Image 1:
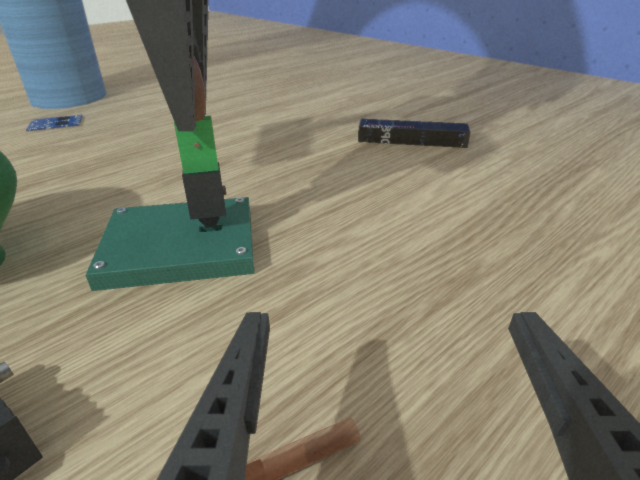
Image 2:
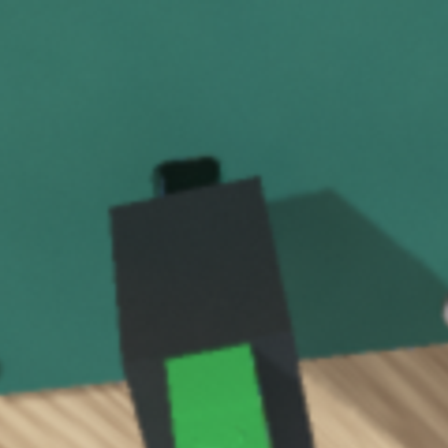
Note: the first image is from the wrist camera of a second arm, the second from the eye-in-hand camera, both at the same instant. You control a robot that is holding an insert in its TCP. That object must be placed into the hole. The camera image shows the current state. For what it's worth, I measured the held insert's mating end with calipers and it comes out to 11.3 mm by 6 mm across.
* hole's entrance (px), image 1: (211, 227)
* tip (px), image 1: (210, 226)
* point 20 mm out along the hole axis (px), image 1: (205, 195)
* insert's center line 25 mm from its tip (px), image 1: (203, 184)
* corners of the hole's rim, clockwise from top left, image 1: (200, 225), (221, 223), (221, 229), (199, 231)
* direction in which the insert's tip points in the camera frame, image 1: [0.01, 0.84, 0.54]
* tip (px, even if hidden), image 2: (193, 215)
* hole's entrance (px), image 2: (194, 210)
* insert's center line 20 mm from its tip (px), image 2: (211, 333)
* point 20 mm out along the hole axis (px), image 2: (205, 327)
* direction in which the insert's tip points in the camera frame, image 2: [0.02, -0.61, 0.80]
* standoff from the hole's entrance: 1 mm
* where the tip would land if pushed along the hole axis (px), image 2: (192, 210)
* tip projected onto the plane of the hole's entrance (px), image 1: (210, 227)
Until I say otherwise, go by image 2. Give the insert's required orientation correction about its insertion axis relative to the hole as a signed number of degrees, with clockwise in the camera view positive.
4.3°
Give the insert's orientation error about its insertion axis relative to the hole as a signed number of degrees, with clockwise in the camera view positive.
-4.3°
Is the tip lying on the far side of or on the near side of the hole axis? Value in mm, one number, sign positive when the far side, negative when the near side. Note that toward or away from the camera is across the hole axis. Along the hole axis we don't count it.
0
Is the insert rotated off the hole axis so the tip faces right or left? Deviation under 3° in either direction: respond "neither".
neither
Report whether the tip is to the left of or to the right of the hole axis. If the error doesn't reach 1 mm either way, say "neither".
neither
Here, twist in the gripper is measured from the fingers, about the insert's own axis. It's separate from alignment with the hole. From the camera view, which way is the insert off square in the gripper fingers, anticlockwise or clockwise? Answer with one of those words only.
anticlockwise
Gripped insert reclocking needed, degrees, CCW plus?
-13.8°
